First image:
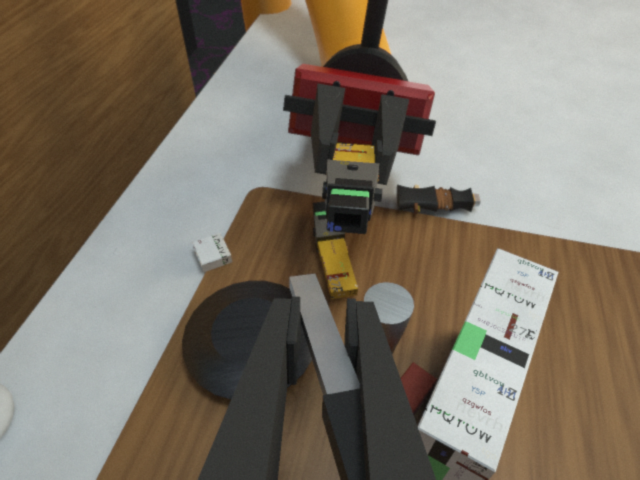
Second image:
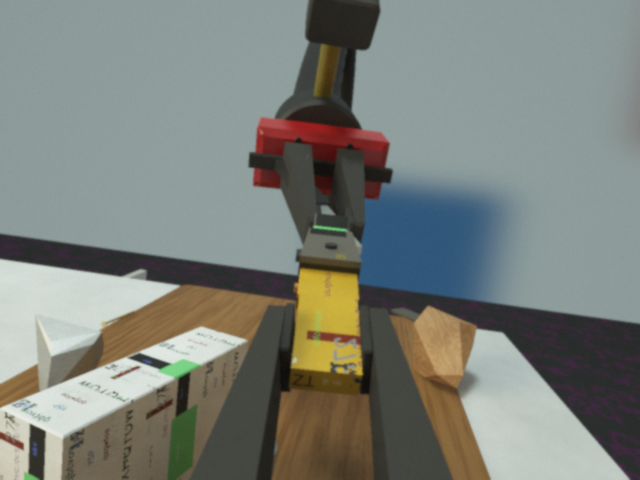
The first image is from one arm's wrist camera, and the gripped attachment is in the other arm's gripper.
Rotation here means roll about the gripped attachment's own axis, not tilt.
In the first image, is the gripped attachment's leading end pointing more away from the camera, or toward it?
Toward
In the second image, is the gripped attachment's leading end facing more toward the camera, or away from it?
Away
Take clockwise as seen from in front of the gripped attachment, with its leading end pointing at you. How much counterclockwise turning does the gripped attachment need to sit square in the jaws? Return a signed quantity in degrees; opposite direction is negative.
-6
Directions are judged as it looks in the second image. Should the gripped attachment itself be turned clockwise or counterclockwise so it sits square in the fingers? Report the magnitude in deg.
Counterclockwise, 6 degrees
